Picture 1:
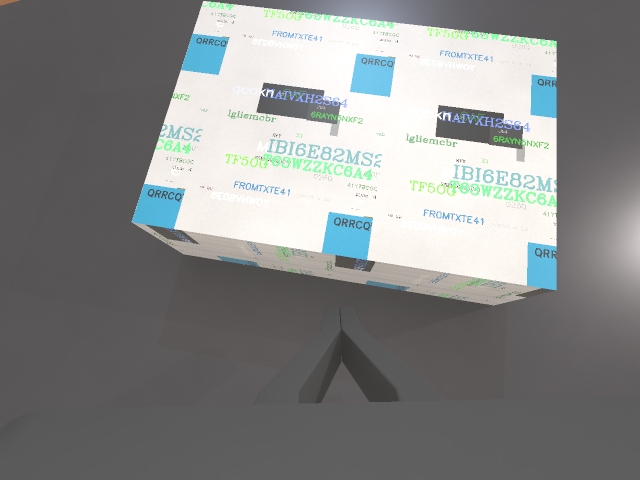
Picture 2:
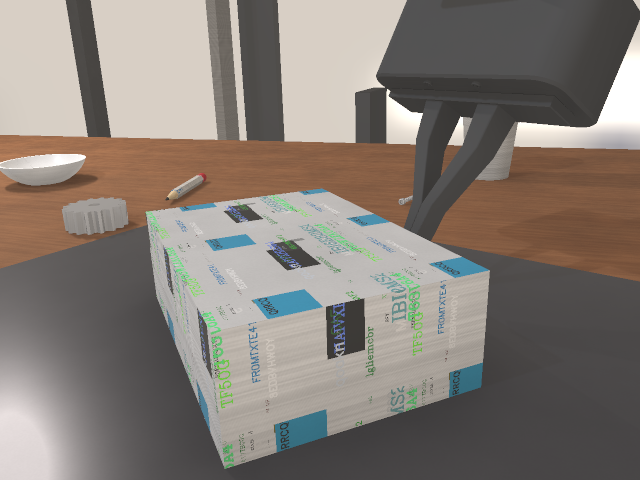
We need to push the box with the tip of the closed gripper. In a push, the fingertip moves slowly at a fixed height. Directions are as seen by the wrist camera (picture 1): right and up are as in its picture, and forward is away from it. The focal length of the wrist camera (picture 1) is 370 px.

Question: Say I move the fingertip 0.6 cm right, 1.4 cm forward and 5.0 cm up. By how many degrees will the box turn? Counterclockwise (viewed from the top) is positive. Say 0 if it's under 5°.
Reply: 0
